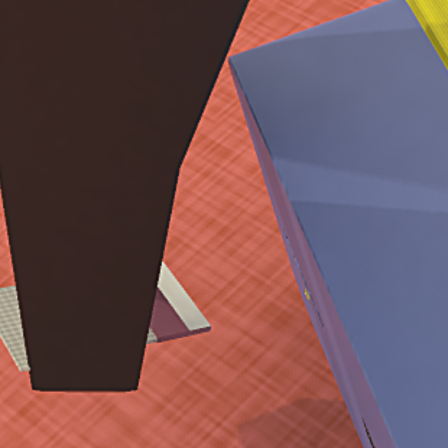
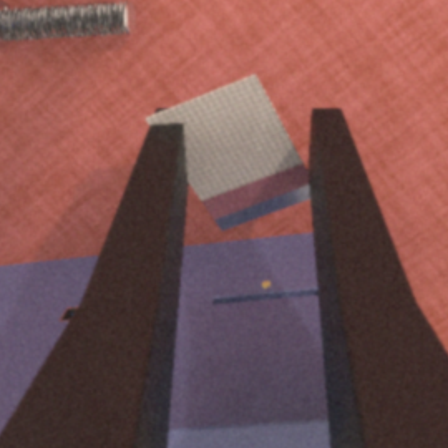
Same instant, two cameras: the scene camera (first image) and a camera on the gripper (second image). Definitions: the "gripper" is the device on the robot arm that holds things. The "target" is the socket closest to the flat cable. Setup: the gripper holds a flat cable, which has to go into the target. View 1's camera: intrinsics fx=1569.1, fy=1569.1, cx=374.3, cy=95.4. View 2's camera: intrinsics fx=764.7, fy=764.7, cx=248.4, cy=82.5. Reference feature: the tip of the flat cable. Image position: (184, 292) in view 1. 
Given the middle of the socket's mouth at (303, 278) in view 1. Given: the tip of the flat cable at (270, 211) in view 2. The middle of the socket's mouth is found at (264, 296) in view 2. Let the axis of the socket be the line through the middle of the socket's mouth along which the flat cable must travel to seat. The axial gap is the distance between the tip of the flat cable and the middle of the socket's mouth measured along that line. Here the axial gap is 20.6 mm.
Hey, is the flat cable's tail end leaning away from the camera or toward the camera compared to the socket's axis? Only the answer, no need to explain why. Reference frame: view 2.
toward
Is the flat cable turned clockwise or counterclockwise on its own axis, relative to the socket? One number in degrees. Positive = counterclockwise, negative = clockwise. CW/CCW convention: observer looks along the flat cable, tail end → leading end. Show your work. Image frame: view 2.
Across its leading end, its midline runs from (221, 229) to (319, 193)
Matched to the socket, that would run from (221, 224) to (320, 198)
So it's rolled about 7° counterclockwise
Final answer: 7
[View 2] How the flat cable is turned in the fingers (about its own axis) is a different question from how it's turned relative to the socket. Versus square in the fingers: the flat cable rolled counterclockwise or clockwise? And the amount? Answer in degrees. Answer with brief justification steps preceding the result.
Across its leading end, its midline runs from (221, 229) to (319, 193)
Square in the fingers, that would run from (221, 225) to (320, 197)
So it's rolled about 6° counterclockwise
Final answer: counterclockwise, 6°
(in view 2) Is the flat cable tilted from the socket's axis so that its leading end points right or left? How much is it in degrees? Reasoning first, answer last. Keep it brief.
Leading end at (270, 211)
30 mm back along its center line: (209, 112)
If it were straight, that would be at (242, 74)
The difference has a component of 39.8 px left
At about 5.26 px/mm, that's 39.8 / 5.26 = 7.6 mm
Its tail end leans asin(7.6 / 30) = 15° that way, so its leading end points right
Final answer: right, 15°
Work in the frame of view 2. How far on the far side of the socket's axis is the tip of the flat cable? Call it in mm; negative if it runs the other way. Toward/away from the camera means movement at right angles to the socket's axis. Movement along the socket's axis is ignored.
-2.7
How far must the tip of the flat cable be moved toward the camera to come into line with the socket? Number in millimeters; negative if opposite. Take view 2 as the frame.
-2.7
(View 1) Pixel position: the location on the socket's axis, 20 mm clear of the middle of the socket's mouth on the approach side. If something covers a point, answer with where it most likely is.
(196, 318)
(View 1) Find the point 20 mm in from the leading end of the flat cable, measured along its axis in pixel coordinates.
(77, 314)
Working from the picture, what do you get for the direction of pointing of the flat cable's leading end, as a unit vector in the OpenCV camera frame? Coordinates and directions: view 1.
[0.85, -0.12, 0.51]
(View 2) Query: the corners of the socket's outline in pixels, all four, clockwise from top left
(213, 297), (317, 287), (317, 294), (211, 304)
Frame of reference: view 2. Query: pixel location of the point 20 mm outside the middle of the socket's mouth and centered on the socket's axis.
(247, 213)
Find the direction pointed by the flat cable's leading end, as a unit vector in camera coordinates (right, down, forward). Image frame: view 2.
[0.39, 0.71, 0.59]
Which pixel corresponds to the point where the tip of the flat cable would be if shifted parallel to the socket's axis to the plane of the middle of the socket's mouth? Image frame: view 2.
(287, 298)
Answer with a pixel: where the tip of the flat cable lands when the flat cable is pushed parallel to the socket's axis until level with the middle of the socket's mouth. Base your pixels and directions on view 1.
(293, 252)
